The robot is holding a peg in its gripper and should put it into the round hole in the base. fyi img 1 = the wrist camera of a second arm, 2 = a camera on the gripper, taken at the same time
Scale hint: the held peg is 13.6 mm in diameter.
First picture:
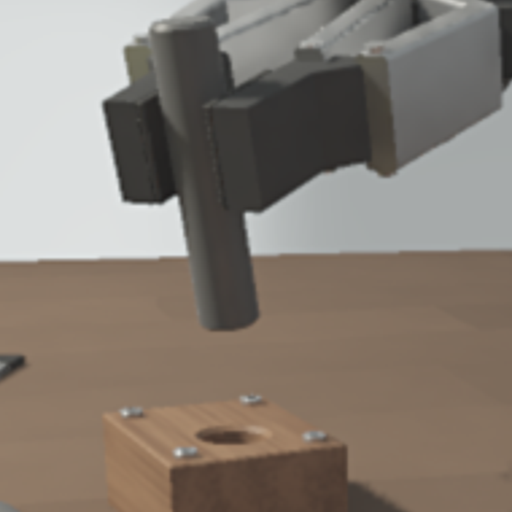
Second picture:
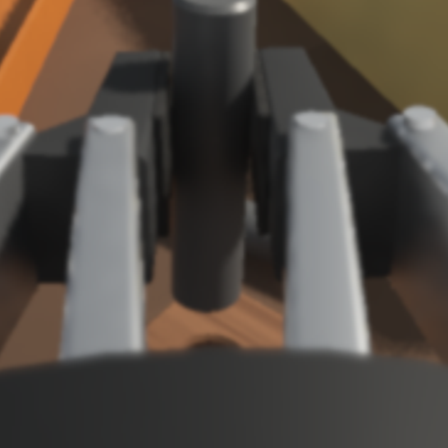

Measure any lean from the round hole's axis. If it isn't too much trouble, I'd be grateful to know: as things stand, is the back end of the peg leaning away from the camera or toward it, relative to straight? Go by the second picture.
Away

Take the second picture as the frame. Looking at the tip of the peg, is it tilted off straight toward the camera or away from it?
Toward

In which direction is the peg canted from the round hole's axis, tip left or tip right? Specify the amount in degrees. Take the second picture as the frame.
Left, 2.5 degrees

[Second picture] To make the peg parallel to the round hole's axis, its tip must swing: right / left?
Right
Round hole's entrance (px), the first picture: [233, 434]
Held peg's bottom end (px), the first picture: [230, 323]
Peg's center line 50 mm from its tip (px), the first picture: [193, 92]
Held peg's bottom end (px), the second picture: [205, 293]
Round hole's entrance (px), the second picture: [208, 364]
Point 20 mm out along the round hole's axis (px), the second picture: [206, 311]
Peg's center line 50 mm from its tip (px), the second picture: [212, 69]
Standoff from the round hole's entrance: 25.8 mm
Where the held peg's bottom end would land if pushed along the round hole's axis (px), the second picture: [207, 365]
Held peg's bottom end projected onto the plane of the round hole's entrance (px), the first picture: [234, 434]
